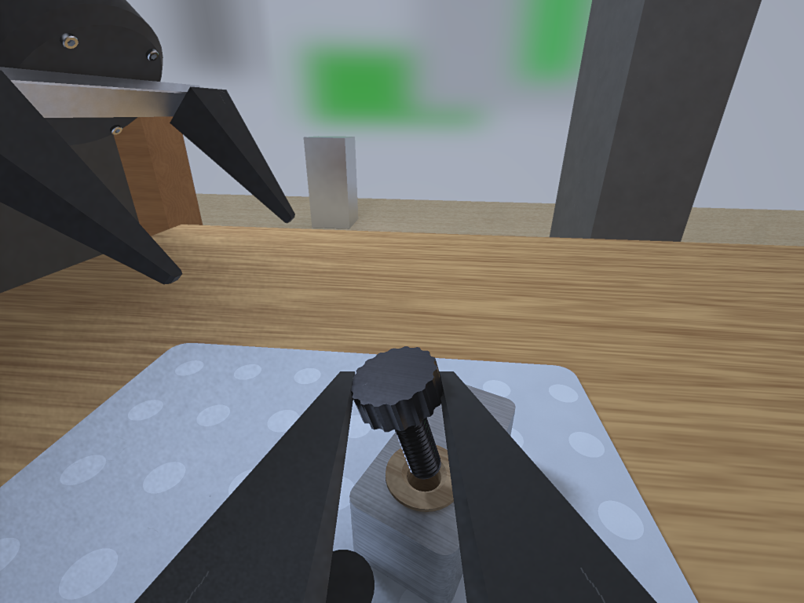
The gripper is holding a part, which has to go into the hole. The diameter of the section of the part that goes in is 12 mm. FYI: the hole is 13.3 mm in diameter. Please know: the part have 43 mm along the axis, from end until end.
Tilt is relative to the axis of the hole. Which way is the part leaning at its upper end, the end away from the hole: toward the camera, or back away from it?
Toward the camera

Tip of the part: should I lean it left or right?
Left.

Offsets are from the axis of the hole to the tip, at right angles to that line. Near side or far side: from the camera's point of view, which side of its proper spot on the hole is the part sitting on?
Near side
